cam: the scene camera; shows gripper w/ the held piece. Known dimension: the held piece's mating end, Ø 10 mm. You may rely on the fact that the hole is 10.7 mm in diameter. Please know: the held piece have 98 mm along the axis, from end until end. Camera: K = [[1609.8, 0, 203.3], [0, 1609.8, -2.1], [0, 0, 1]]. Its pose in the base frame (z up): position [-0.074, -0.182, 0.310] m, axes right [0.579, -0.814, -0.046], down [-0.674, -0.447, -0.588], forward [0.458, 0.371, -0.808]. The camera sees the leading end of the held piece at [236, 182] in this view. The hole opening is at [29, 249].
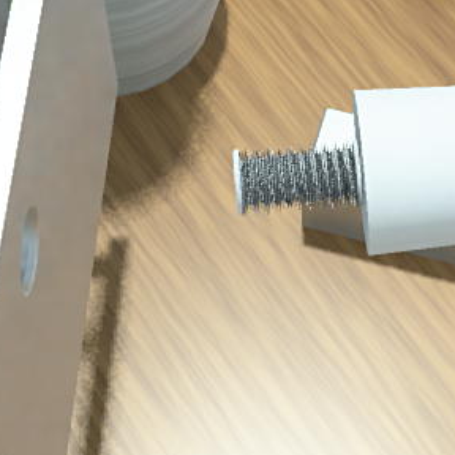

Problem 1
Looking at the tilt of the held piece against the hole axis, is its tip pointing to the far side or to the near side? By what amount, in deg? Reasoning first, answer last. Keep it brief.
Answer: If it were straight, the held piece would be seen about 86° from end-on
It's seen about 88° from end-on
Its tail end leans 88 - 86 = 2° to the far side, so its tip points to the near side
=> 2° to the near side

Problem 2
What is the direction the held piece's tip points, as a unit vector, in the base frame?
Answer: [-0.61, 0.79, -0.04]

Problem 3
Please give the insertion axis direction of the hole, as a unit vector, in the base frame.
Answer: [-0.51, 0.86, 0.00]

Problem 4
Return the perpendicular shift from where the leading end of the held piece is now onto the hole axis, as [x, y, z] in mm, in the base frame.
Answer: [-10.5, -6.2, -0.4]

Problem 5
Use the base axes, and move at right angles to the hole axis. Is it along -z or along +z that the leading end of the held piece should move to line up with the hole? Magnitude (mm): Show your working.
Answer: Move toward the bottom of the picture ≈ 11.0 mm, along [-0.76, -0.45, -0.47]
Move to the far side ≈ -5.4 mm, along [0.40, 0.24, -0.88]
z: 11.0 × -0.47 + -5.4 × -0.88 = -0.4 mm
=> 0.4 mm -z

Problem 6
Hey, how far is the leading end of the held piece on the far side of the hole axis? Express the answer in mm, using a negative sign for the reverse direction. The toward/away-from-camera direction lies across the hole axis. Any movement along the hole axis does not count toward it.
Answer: 5.4

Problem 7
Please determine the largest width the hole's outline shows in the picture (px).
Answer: 77

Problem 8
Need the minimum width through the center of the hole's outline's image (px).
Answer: 14

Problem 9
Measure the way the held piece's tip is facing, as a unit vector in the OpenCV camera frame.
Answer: [-1.00, 0.09, 0.05]

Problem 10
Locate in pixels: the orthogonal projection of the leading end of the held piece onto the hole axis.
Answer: [229, 260]

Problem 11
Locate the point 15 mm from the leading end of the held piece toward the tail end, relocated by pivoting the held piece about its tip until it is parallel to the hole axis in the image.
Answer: [341, 188]

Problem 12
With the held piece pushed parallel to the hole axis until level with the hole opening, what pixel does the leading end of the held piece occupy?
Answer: [41, 172]
